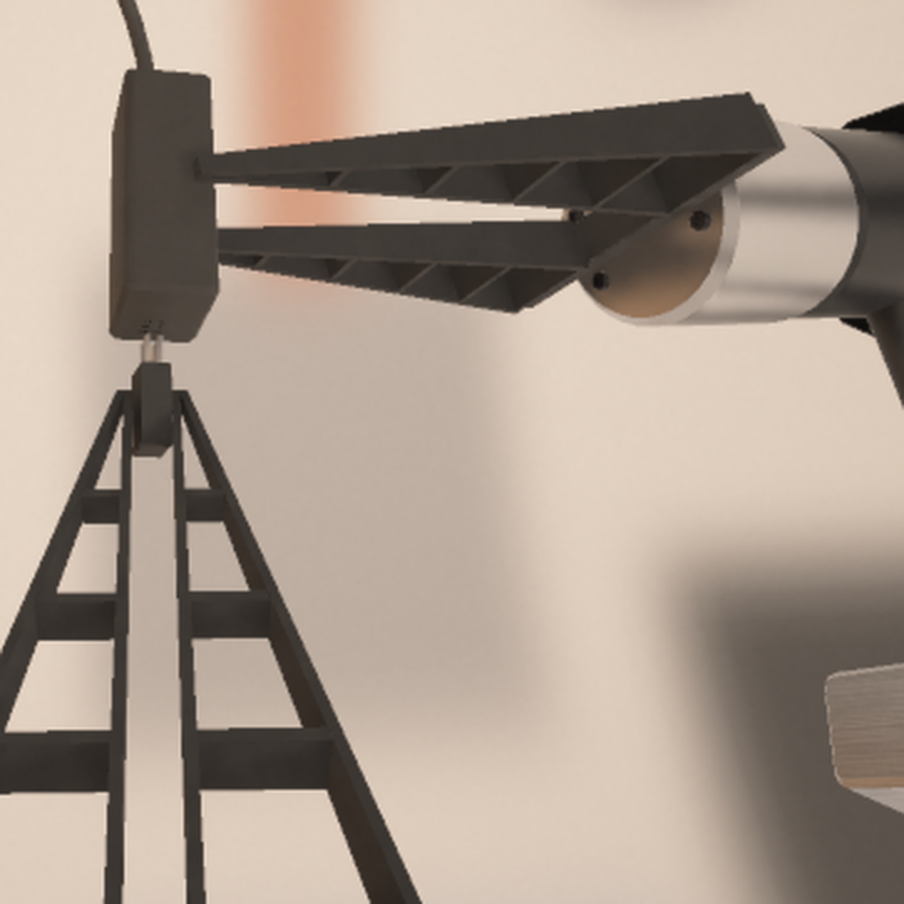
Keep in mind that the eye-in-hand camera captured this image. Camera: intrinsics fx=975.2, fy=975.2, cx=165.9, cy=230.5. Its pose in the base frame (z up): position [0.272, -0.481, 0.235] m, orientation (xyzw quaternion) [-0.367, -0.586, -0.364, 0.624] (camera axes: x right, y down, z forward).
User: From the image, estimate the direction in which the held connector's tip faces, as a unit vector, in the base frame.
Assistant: [-1.00, 0.00, 0.04]
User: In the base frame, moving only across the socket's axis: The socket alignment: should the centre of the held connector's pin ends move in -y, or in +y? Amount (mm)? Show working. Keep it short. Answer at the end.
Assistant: Move right ≈ 0.2 mm, along [0.04, -0.01, 1.00]
Move away from the camera ≈ -1.3 mm, along [0.00, 1.00, 0.01]
y: 0.2 × -0.01 + -1.3 × 1.0 = -1.3 mm
Answer: 1.3 mm -y
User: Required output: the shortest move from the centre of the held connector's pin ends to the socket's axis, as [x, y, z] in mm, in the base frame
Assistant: [0.0, -1.3, 0.2]
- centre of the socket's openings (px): [152, 327]
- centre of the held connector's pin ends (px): [151, 340]
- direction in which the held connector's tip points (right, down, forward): [-0.01, -0.88, 0.47]
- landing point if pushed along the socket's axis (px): [151, 329]
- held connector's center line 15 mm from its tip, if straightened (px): [151, 412]
